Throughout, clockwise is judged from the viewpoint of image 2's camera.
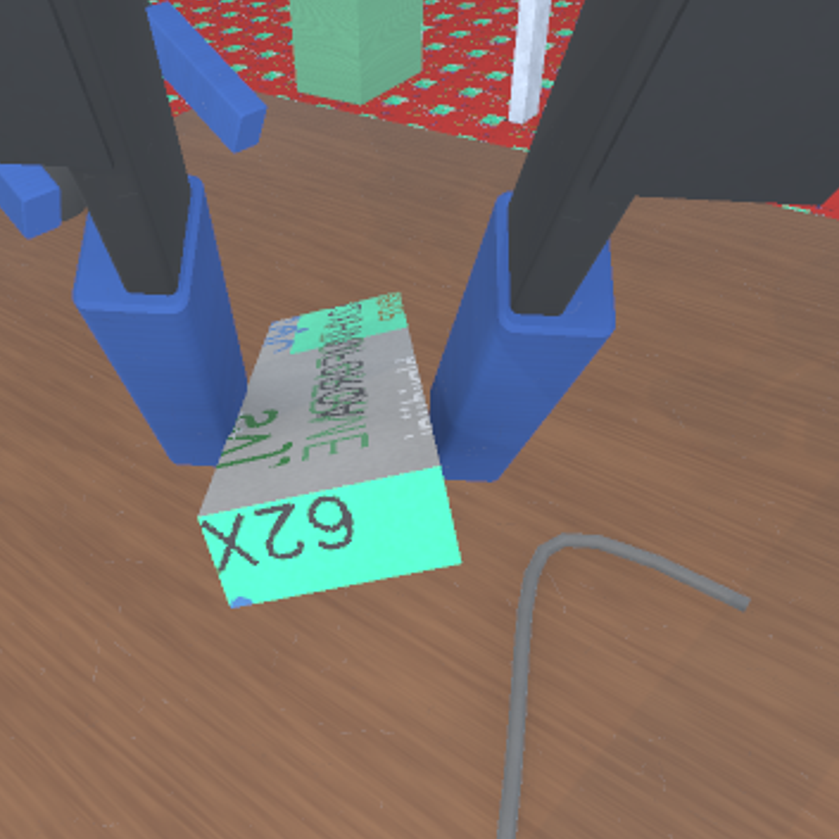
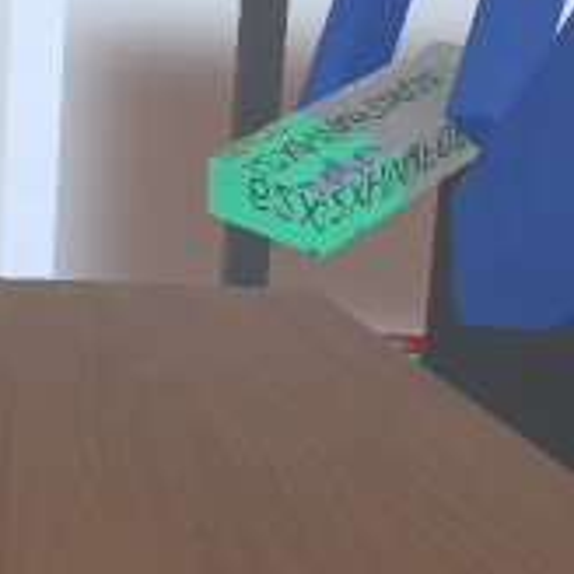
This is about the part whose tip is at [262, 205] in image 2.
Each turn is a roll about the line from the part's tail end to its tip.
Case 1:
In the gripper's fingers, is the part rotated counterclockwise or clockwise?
Clockwise
